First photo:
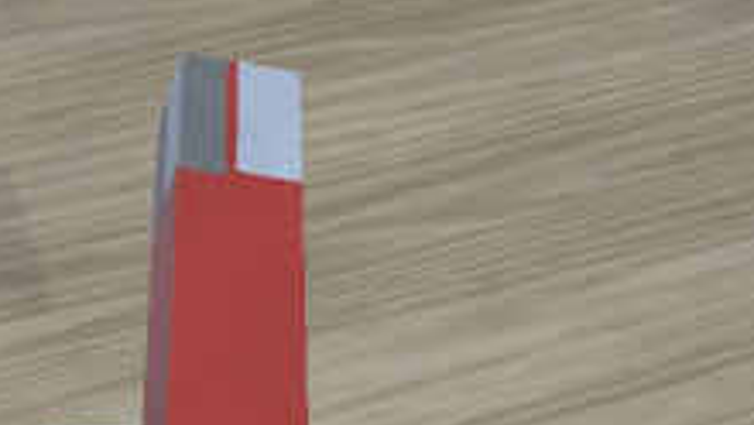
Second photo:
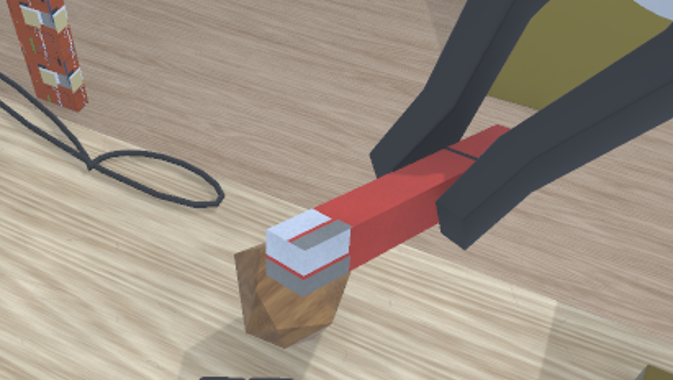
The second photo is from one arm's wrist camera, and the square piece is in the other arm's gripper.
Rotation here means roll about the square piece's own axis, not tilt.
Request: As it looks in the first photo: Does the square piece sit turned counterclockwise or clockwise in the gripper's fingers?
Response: Clockwise
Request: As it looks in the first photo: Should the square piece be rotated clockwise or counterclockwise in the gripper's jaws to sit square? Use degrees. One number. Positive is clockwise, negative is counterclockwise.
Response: -13.4
